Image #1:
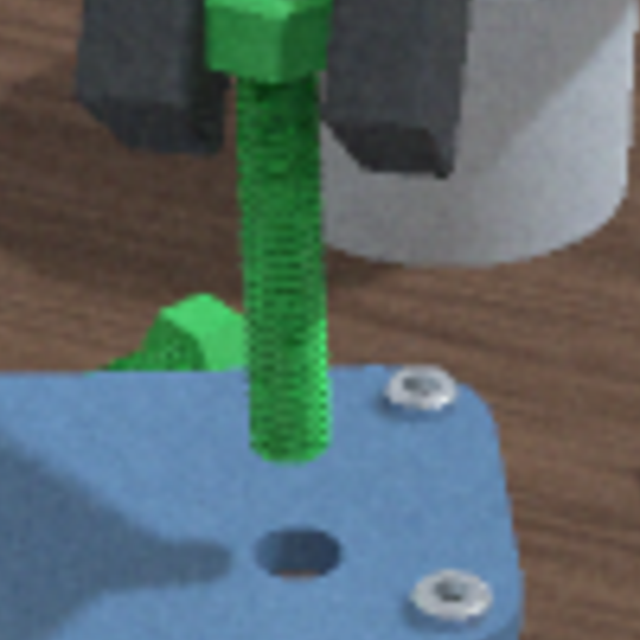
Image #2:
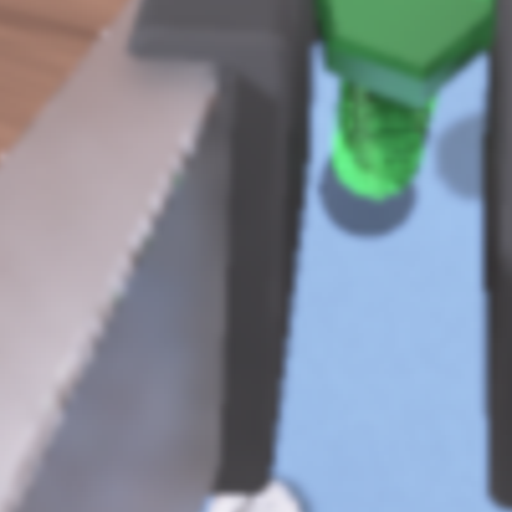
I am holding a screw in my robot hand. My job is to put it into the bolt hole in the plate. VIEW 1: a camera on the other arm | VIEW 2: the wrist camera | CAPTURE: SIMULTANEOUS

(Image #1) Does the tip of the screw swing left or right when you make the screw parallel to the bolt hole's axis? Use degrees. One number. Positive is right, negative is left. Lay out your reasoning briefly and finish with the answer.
Tip at (290, 444)
30 mm back along its center line: (277, 83)
If it were straight, that would be at (293, 84)
The difference has a component of 16.1 px left
At about 14.51 px/mm, that's 16.1 / 14.51 = 1.1 mm
Its top leans asin(1.1 / 30) = 2° that way, so its tip points right
Answer: -2
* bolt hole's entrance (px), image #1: (297, 553)
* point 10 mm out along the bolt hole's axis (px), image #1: (298, 441)
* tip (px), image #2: (378, 152)
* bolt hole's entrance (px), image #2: (368, 187)
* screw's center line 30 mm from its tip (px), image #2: (399, 23)
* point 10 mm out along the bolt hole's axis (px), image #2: (368, 152)
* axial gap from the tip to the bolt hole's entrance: 9.7 mm
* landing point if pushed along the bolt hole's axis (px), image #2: (377, 186)
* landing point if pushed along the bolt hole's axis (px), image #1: (289, 553)
